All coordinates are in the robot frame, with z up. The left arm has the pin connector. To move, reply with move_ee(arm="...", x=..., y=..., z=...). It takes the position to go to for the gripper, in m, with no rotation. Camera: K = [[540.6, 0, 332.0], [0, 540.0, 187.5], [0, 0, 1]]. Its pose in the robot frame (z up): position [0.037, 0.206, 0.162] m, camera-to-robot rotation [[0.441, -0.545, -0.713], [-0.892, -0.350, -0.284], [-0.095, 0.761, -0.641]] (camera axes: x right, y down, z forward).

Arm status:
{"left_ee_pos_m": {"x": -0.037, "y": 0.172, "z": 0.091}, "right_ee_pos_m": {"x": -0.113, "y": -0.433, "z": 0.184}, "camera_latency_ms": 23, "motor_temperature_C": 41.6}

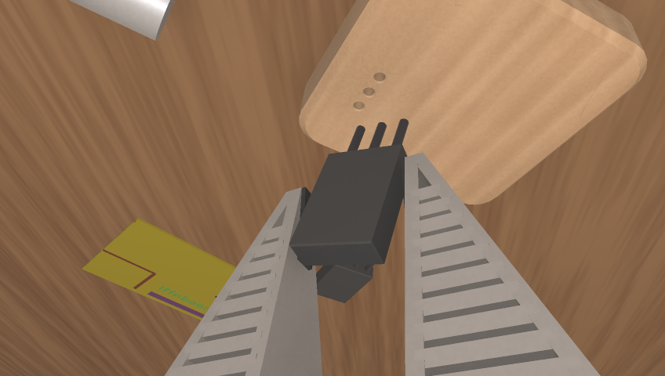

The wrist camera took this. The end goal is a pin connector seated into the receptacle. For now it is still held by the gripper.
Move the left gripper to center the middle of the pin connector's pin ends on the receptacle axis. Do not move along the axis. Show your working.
Now at {"x": -0.037, "y": 0.172, "z": 0.091}
Move by {"x": -0.005, "y": 0.001, "z": 0.000}
x: -0.037 - 0.005 = -0.042
y: 0.172 + 0.001 = 0.173
z: 0.091 + 0.000 = 0.091
Answer: move_ee(arm="left", x=-0.042, y=0.173, z=0.091)
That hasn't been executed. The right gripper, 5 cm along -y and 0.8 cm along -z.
move_ee(arm="right", x=-0.113, y=-0.483, z=0.176)
